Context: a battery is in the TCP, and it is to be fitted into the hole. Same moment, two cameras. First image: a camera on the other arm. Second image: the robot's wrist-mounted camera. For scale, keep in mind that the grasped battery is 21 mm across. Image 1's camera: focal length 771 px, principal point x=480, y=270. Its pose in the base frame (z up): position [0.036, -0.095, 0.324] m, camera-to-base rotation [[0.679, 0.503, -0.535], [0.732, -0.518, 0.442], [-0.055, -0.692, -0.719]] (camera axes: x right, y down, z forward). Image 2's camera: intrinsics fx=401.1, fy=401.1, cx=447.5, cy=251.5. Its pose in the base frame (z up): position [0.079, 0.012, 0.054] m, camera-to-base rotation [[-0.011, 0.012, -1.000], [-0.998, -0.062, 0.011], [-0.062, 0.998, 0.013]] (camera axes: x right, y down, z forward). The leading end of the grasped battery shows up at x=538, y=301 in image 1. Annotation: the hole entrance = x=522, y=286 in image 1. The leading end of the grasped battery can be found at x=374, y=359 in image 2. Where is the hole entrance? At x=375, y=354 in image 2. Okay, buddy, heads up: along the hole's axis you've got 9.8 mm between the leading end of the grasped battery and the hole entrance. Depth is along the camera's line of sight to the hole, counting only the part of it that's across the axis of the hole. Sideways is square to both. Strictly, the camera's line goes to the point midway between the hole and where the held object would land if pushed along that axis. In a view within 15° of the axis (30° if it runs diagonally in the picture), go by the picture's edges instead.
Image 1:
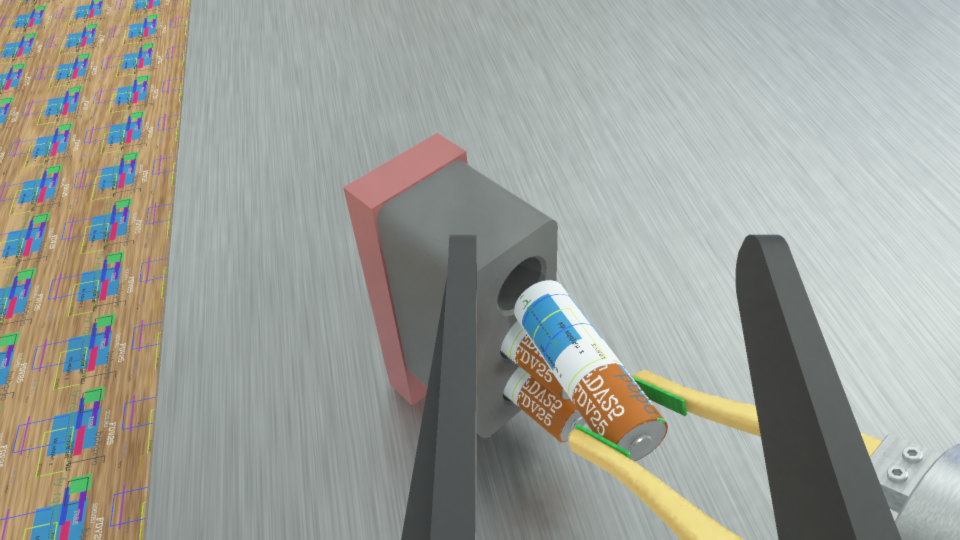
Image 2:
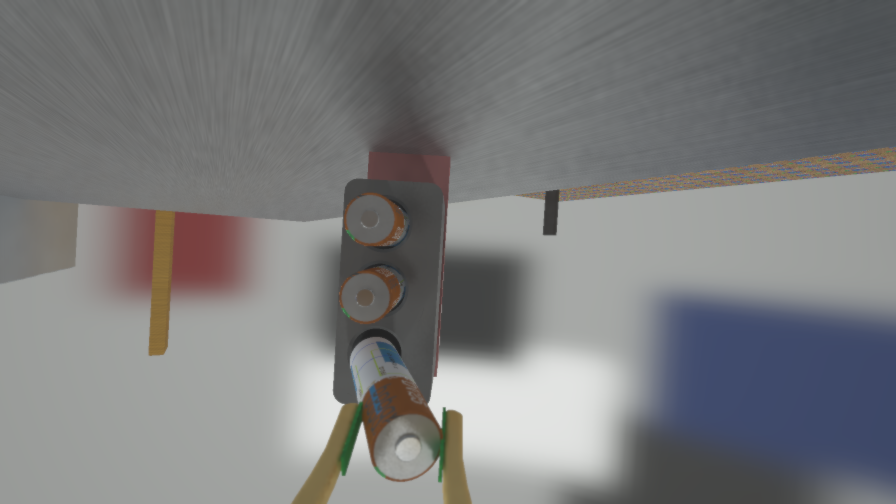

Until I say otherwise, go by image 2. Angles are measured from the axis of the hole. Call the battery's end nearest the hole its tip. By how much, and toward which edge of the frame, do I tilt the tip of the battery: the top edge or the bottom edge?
5° toward the bottom edge
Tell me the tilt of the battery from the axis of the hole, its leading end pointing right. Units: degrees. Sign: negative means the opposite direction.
-19
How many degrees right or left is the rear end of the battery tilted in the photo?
19° right.
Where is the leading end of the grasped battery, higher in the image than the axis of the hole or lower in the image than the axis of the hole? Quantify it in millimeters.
Higher, 0.3 mm
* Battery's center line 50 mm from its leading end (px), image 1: x=607, y=396
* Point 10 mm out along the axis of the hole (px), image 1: x=541, y=299
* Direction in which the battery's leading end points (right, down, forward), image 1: [-0.40, -0.60, 0.69]
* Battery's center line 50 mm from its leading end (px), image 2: x=394, y=413
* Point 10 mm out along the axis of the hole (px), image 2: x=371, y=360
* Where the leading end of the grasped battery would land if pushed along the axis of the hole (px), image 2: x=378, y=353
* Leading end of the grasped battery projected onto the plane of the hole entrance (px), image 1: x=520, y=288
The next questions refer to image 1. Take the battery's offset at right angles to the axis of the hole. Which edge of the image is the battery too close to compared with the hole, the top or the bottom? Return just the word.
bottom
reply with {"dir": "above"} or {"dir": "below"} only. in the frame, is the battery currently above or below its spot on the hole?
{"dir": "below"}
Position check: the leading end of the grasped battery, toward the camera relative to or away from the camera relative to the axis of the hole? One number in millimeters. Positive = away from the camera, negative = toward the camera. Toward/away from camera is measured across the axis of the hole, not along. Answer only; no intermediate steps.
-0.3
